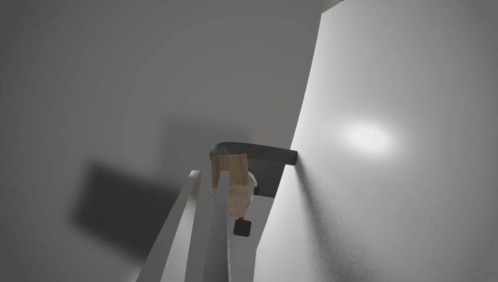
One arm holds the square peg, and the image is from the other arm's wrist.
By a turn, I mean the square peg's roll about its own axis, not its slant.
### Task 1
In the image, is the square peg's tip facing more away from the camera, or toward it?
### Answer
toward
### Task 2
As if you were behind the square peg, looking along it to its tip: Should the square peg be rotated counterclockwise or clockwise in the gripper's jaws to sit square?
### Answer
counterclockwise
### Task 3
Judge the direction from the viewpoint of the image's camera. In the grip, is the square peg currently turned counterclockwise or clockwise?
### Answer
counterclockwise
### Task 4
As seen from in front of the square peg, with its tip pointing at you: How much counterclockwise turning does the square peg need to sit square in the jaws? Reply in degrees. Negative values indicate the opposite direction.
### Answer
-16
